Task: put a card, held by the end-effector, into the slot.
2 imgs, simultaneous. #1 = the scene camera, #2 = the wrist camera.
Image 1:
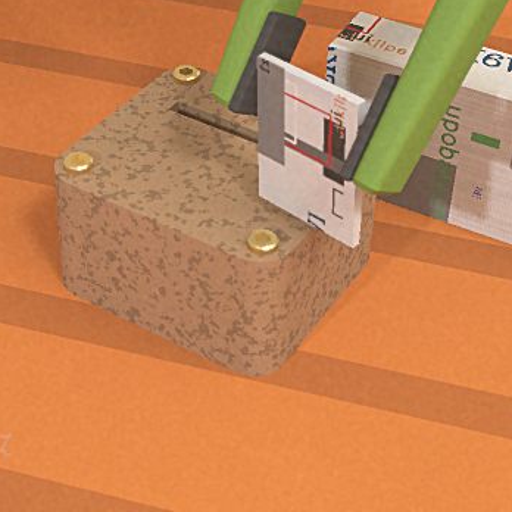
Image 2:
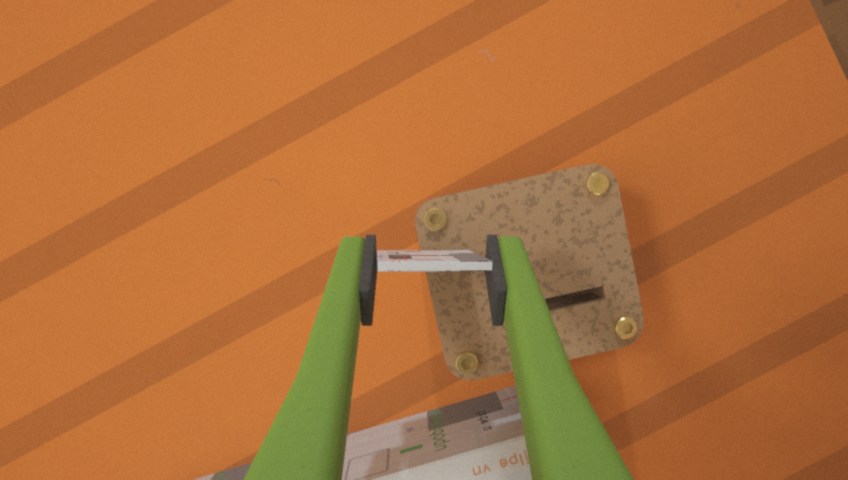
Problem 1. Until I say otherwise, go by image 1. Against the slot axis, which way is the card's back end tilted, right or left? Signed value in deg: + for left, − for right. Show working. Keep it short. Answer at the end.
Leading end at (308, 219)
30 mm back along its center line: (309, 86)
If it were straight, that would be at (318, 89)
The difference has a component of 8.8 px left
At about 5.63 px/mm, that's 8.8 / 5.63 = 1.6 mm
Its back end leans asin(1.6 / 30) = 3° that way, so its leading end points right
So: 3
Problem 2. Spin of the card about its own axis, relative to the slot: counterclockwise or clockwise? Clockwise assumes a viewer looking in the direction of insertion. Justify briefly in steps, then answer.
Across its leading end, its midline runs from (262, 194) to (356, 246)
Matched to the slot, that would run from (254, 200) to (364, 239)
So it's rolled about 12° clockwise
So: Clockwise
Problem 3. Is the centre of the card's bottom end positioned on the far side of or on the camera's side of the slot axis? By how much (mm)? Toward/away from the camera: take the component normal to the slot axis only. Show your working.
Image 1: leading end at (308, 219), slot at (222, 124)
Image 2: leading end at (422, 254), slot at (557, 302)
Let g be the gap along the axis, d the offset away from image 1's camera, and s the offset to the right in image 1
s ≈ 18.2 mm
In image 1 it looks -17.7 mm out along the axis: 0.81 g + 0.58 d - 0.02 s = -17.7
In image 2 it looks -35.0 mm out along the axis: 0.29 g + 0.93 d - 0.23 s = -35.0
Solving: g = 3.0 mm, d = -34.1 mm
So: 34.1 mm to the camera's side
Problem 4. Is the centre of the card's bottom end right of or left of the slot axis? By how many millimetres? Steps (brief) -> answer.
Leading end at (308, 219), slot at (222, 124)
Gap along the axis ≈ 3.1 mm
Pushed straight in, it lands at (307, 232)
Its miss has a component of 89.4 px right
Scale that way ≈ 4.91 px/mm
Offset = 89.4 / 4.91 = 18.2 mm
So: 18.2 mm right
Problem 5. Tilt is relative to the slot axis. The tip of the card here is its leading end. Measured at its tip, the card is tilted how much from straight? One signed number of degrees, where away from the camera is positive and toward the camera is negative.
-2°
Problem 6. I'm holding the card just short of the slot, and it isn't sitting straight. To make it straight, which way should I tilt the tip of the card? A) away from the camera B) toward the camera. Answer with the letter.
A
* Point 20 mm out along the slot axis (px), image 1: (225, 45)
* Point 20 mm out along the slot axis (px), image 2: (578, 317)
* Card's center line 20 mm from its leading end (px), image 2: (430, 261)
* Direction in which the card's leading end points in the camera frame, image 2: [-0.08, -0.06, 1.00]
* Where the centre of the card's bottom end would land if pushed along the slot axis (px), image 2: (422, 253)
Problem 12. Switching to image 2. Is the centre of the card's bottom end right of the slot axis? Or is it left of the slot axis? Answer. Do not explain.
Left
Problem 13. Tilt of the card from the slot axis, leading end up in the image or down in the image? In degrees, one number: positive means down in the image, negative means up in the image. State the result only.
1
